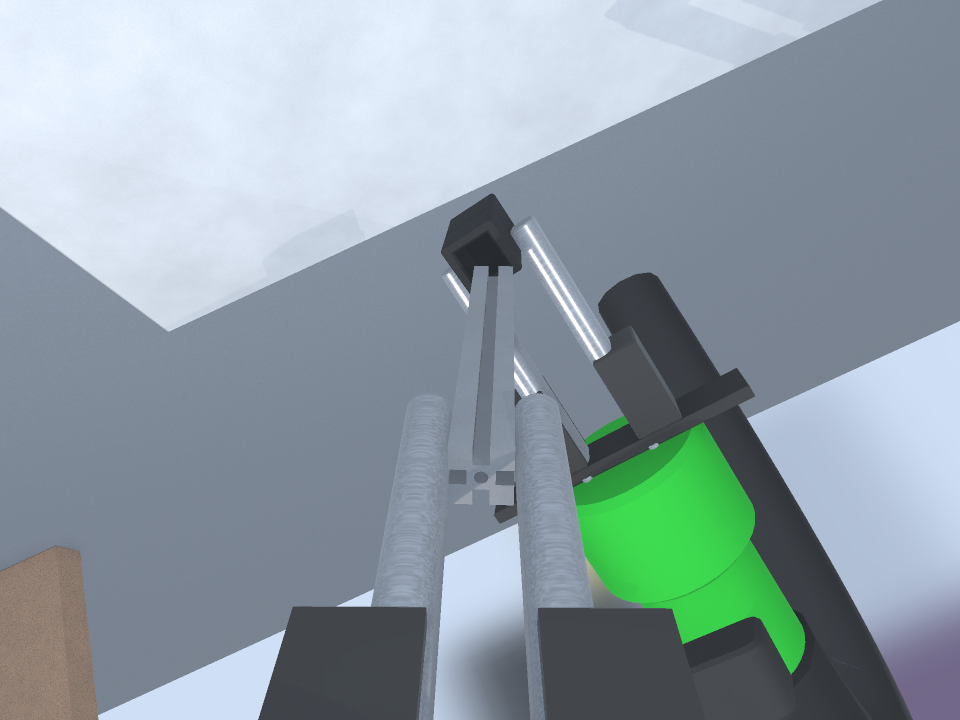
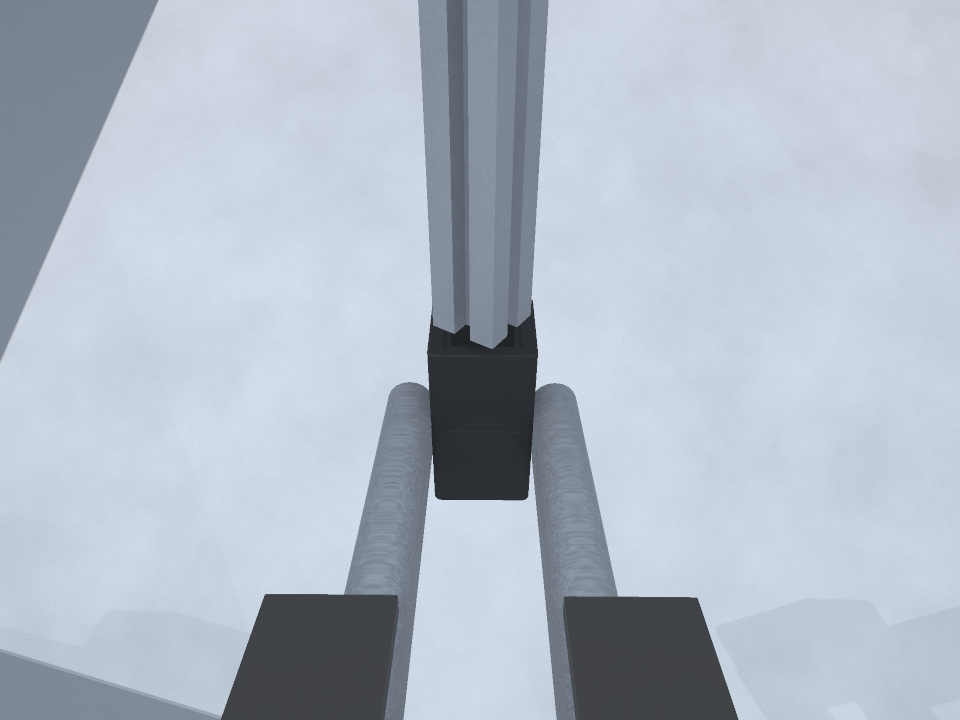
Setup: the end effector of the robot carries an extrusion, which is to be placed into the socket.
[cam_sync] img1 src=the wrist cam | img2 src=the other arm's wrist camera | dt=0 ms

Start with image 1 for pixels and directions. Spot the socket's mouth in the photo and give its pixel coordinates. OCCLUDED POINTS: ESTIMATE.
[481, 259]

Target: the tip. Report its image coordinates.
[493, 284]

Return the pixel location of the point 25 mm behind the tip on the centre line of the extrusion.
[491, 307]

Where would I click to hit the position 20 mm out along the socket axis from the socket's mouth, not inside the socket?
[479, 276]

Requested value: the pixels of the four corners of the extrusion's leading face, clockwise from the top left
[474, 265], [512, 266], [512, 302], [474, 301]

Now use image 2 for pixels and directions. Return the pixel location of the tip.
[482, 320]

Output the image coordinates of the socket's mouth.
[482, 323]

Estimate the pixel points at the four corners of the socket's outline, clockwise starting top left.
[449, 304], [516, 305], [518, 344], [446, 344]

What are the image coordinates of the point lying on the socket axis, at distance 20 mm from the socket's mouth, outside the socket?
[483, 246]

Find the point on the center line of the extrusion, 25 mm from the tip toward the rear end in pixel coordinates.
[483, 212]

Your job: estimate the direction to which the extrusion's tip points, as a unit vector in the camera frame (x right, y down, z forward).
[0.00, 0.79, 0.61]

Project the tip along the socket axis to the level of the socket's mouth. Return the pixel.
[482, 347]

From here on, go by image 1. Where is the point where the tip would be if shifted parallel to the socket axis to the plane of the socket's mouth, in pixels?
[493, 278]

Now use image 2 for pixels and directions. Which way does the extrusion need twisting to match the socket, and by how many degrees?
Counterclockwise, 34°

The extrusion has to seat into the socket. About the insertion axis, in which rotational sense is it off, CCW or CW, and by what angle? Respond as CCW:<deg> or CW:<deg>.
CW:34

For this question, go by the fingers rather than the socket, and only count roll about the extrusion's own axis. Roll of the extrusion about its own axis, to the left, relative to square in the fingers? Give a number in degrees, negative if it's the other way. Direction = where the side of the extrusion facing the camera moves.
0

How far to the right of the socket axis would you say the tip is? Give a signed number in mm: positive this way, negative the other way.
-0.1

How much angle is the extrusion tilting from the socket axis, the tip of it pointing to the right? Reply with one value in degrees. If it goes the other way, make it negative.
0

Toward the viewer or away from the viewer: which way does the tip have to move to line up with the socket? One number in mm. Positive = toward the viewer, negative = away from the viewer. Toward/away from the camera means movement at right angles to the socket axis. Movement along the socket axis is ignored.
-9.1

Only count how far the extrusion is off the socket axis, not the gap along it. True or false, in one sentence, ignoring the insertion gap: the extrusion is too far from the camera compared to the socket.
False, it is not too far from the camera.
